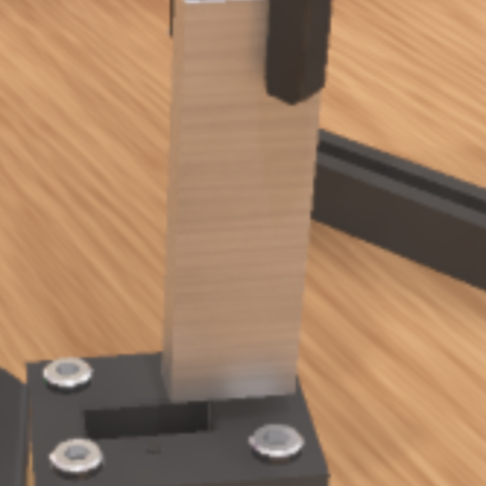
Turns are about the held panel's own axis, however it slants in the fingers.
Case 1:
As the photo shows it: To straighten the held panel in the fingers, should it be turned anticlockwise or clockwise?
anticlockwise

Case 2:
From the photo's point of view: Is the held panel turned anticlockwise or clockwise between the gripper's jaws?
clockwise
